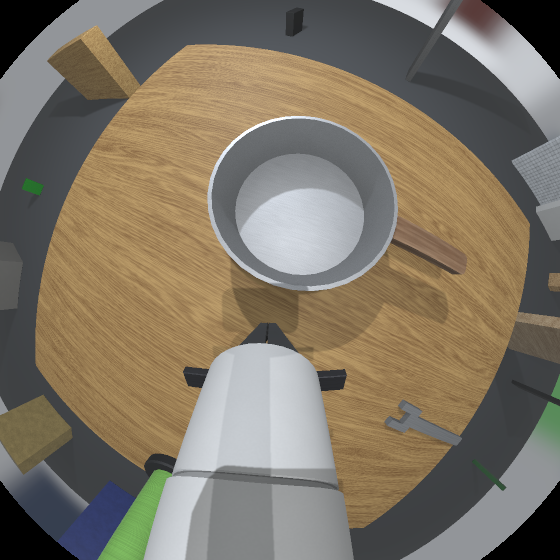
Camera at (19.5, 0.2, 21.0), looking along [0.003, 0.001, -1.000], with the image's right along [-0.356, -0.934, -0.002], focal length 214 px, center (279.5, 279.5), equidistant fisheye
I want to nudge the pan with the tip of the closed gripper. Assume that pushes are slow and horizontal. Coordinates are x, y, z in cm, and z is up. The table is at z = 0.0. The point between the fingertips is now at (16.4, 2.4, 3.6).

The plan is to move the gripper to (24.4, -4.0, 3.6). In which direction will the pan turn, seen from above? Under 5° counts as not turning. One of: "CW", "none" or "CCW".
none

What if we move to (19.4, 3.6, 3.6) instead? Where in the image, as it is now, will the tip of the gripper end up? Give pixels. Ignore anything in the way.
(241, 297)

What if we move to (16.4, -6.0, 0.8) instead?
(350, 287)

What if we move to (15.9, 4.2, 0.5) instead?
(254, 329)

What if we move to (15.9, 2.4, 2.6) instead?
(271, 328)

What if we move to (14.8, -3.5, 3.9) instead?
(342, 318)

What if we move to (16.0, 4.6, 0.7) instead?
(250, 330)
